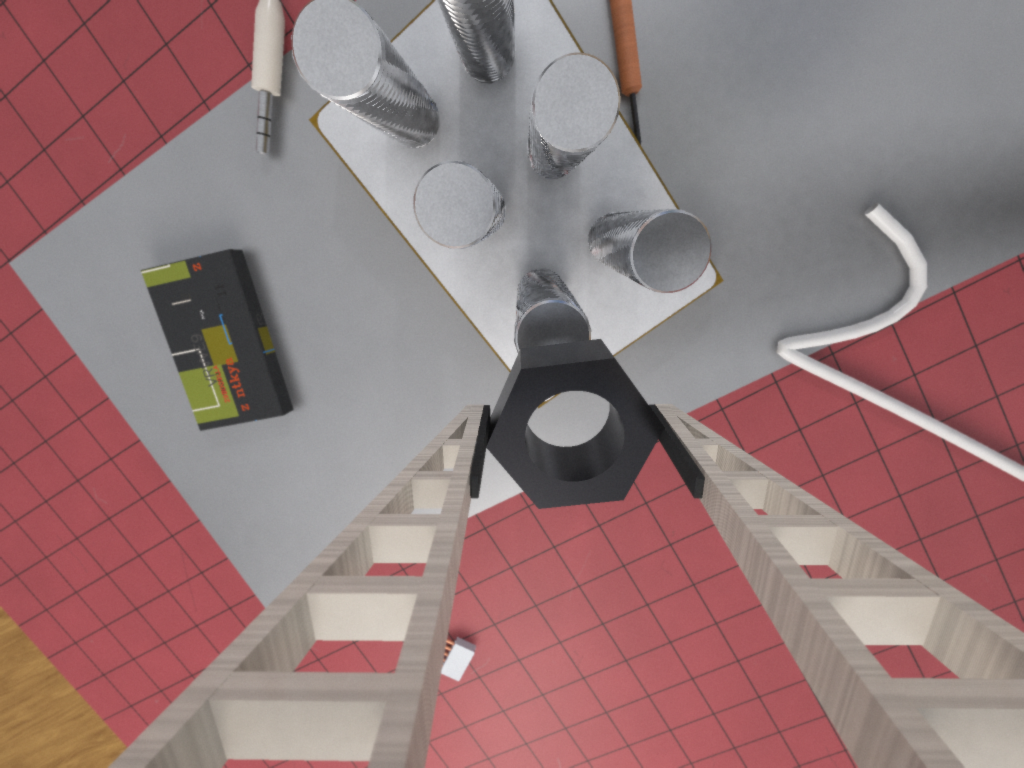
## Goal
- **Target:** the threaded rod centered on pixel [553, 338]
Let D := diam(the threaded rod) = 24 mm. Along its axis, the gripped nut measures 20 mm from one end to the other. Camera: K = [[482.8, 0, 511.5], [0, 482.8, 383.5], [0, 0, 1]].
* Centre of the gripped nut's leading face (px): [566, 407]
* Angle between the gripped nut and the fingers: 1°
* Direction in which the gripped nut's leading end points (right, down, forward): [0.01, -0.31, 0.95]
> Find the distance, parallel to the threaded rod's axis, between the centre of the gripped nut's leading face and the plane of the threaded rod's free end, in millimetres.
Hard to tell from nearly end-on: probably 10 to 25 mm. A side view would help.
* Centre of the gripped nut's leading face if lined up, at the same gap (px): [556, 349]
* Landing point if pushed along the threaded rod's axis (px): [562, 392]
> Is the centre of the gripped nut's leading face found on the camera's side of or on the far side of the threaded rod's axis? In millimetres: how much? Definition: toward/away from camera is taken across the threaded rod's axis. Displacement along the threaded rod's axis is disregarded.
17.6 mm to the far side
